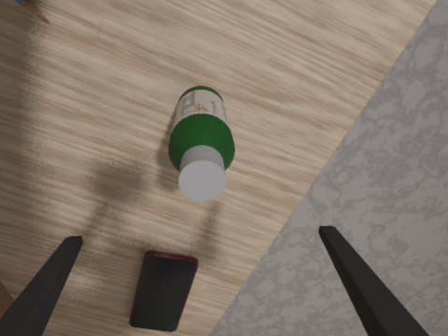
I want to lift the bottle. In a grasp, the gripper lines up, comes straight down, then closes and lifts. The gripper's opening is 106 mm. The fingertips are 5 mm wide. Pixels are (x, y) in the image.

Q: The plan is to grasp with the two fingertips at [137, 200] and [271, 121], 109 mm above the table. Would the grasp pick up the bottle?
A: Yes
